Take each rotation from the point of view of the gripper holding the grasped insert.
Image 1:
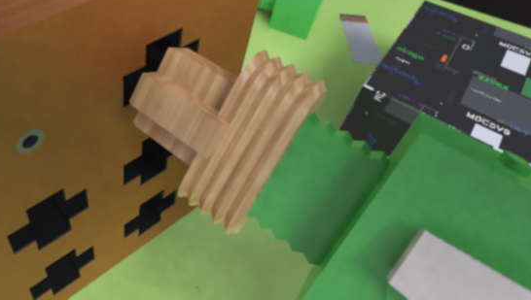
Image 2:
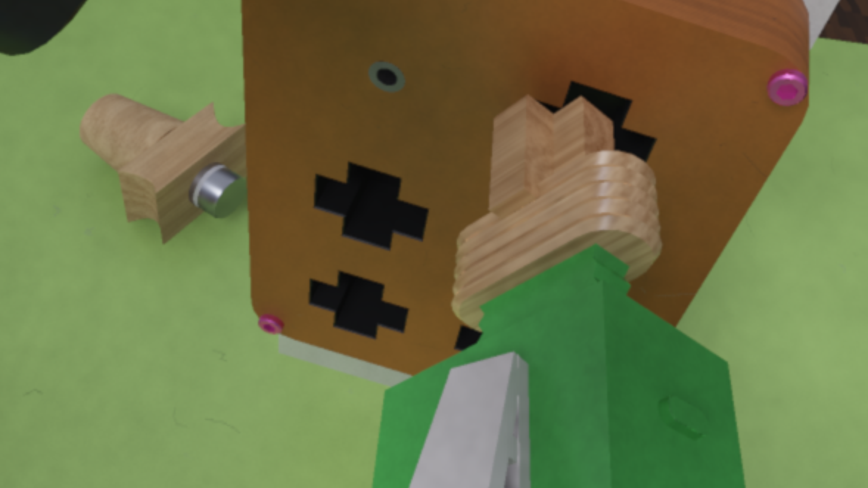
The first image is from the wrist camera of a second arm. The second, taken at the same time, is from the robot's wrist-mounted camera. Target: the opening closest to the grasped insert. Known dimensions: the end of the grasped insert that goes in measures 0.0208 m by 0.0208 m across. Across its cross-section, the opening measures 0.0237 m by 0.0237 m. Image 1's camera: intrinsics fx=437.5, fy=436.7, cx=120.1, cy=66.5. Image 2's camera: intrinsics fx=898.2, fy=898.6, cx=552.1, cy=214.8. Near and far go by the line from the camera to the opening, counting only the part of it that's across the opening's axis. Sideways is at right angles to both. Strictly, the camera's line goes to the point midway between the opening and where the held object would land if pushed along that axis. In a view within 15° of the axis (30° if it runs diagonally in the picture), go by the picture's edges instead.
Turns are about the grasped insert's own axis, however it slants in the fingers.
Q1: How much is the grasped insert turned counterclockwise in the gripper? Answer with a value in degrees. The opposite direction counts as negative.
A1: 14.9
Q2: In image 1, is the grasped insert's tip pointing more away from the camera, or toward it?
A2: Away
